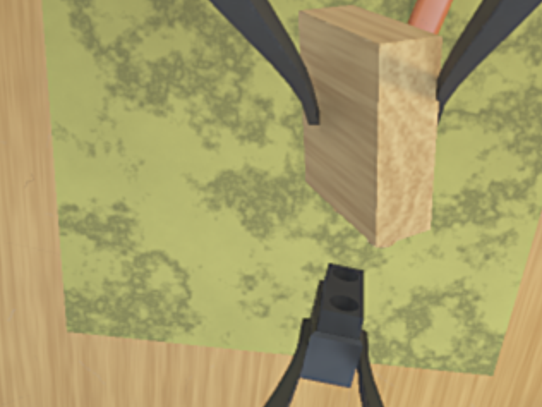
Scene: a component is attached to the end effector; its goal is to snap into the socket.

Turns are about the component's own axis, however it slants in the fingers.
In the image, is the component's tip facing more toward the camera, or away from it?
away
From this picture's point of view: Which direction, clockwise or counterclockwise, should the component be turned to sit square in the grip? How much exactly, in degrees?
32 degrees clockwise
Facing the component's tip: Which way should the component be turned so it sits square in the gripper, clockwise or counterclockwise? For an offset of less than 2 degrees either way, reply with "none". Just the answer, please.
counterclockwise
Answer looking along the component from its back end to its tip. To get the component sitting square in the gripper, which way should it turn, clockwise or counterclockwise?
clockwise
